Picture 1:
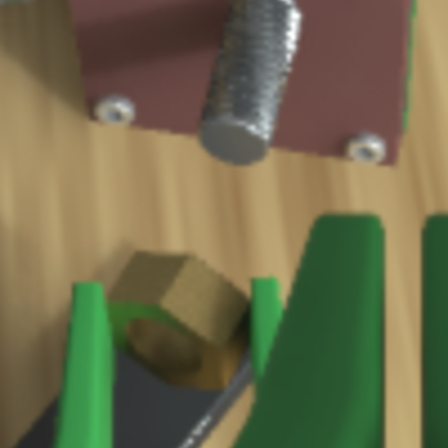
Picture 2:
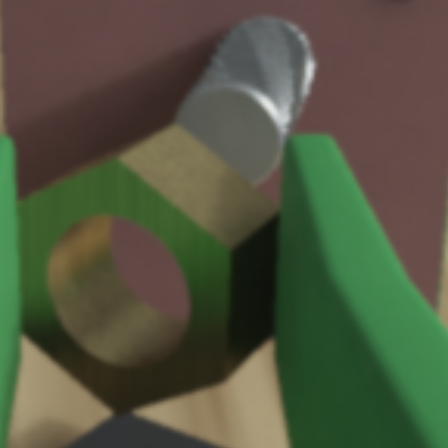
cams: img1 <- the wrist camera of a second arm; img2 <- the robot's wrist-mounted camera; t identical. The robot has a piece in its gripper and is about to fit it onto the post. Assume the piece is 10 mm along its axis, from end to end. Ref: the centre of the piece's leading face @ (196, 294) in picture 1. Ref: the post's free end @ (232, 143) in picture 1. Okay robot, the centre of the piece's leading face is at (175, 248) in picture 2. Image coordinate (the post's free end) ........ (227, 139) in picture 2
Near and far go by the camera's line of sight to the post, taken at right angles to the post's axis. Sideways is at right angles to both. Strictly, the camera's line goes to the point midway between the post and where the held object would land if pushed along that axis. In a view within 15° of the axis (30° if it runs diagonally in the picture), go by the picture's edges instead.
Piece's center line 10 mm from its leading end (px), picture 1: (164, 345)
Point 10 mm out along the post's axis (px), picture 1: (219, 195)
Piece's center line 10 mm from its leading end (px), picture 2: (118, 291)
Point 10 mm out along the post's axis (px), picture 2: (211, 173)
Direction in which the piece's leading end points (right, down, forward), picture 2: [0.47, -0.35, 0.81]
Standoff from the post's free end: 28.6 mm
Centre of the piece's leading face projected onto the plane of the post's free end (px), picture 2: (229, 137)
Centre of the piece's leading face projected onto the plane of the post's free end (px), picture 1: (233, 143)

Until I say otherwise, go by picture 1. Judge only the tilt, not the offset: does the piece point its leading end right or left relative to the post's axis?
Right

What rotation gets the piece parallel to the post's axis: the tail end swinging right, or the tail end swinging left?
Right
